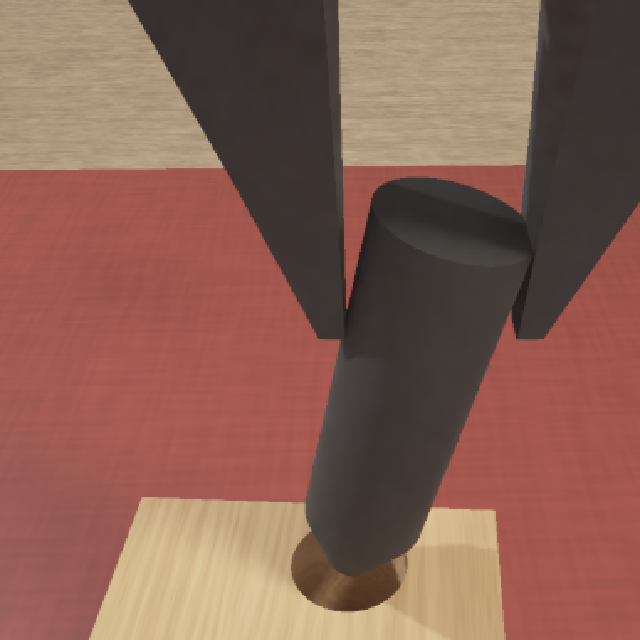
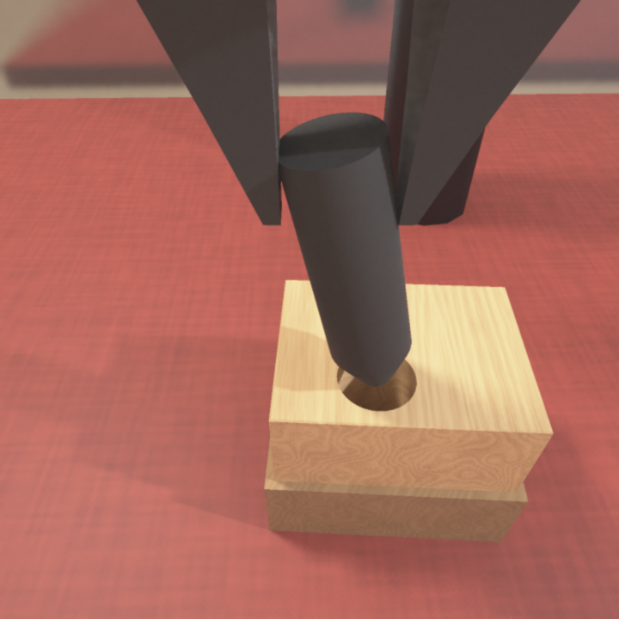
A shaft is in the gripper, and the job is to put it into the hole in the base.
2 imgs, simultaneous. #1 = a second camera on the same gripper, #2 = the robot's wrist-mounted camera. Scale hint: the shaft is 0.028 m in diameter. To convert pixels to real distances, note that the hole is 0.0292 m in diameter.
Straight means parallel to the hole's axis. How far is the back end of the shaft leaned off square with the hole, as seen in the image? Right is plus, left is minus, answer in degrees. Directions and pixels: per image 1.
12°
